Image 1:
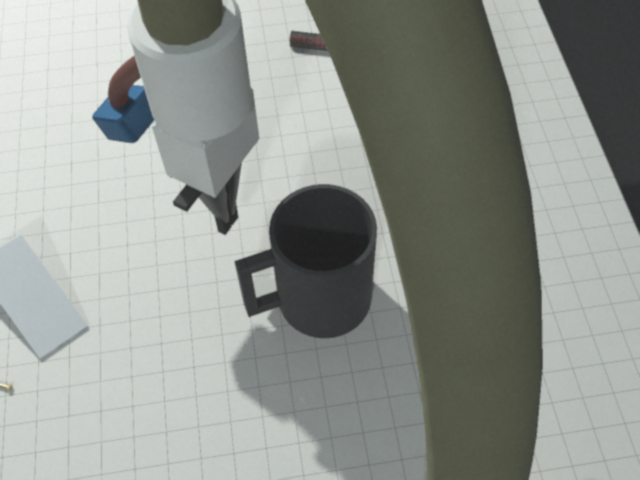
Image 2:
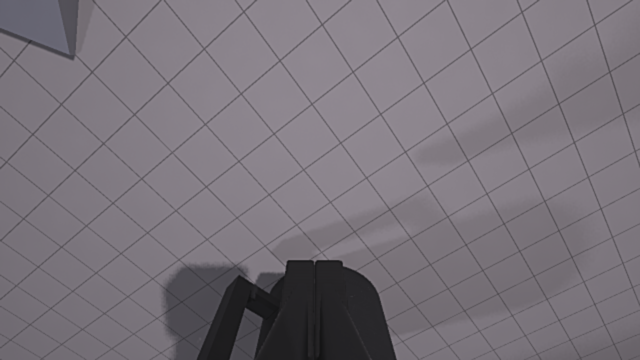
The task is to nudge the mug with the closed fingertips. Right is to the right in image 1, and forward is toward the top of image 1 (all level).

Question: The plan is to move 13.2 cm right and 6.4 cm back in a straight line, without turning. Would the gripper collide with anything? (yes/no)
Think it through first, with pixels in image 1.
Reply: Path of the gripper's tip: (228, 224) to (401, 295)
Height above the table: 5.6 cm to 5.6 cm
After 3.6 cm, a finger hits the mug at (281, 200).
Answer: yes
